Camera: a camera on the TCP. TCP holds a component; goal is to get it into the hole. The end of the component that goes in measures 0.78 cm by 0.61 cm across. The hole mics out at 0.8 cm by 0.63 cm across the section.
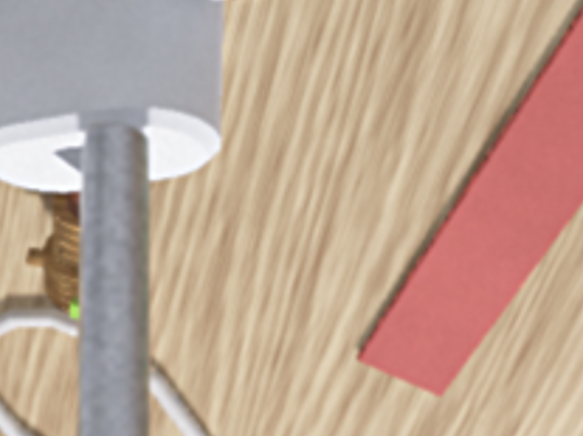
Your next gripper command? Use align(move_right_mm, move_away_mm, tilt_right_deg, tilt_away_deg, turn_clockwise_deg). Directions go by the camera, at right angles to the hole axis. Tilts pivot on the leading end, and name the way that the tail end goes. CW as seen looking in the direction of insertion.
align(-1.7, 9.5, -2, -1, -32)
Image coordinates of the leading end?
(107, 136)
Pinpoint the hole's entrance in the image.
(88, 161)
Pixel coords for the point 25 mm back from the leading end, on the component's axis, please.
(105, 410)
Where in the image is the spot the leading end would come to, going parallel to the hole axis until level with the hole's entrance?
(108, 122)
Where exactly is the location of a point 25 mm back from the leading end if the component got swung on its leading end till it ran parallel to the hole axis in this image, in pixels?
(93, 409)
